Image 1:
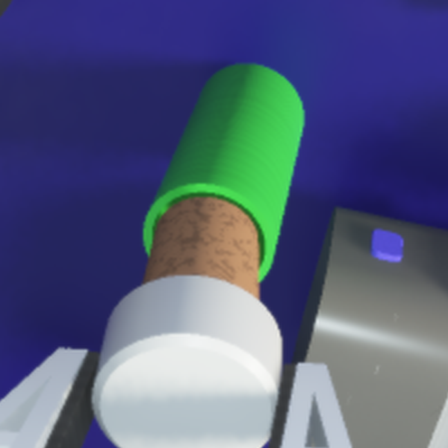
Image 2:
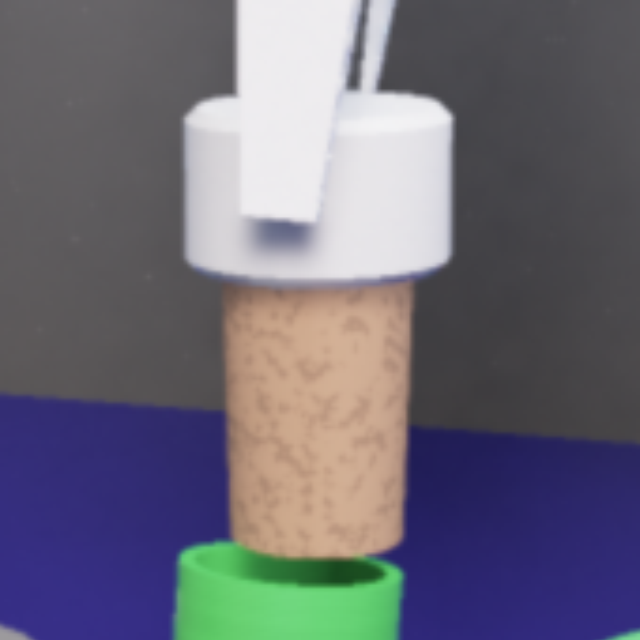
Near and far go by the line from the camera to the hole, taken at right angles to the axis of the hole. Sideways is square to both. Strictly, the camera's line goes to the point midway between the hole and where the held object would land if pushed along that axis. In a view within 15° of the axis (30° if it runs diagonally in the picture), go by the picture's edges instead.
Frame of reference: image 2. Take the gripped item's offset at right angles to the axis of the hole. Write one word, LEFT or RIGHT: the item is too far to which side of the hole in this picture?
RIGHT
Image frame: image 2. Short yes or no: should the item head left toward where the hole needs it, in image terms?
Yes
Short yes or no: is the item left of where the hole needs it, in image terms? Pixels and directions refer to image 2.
No
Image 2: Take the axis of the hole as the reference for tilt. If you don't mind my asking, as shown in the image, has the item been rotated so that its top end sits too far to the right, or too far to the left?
Its top end sits 4° too far to the left.
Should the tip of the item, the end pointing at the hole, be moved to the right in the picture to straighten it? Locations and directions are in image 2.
No
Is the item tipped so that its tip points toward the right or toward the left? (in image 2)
Its tip points toward the right.
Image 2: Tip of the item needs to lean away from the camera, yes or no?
No
